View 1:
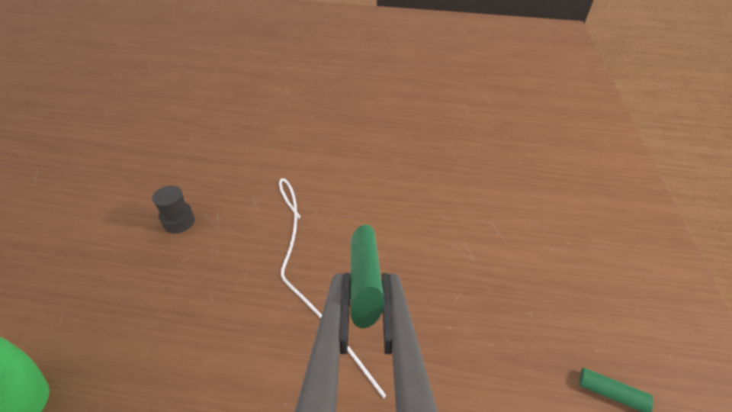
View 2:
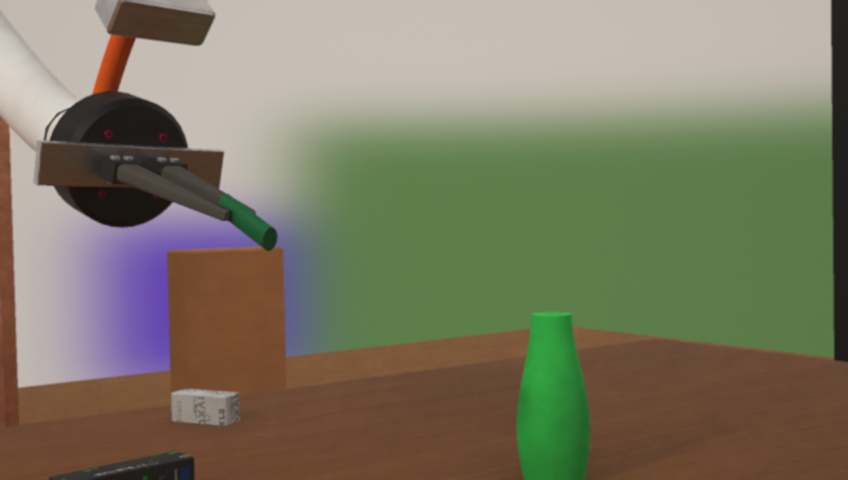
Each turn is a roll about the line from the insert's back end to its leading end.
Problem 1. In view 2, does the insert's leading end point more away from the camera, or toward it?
toward
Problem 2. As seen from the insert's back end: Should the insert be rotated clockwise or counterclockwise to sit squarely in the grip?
counterclockwise
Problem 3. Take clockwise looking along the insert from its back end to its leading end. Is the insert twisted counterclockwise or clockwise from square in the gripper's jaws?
clockwise
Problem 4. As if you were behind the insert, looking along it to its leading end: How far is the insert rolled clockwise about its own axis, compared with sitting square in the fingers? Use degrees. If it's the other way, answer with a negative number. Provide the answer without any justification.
15
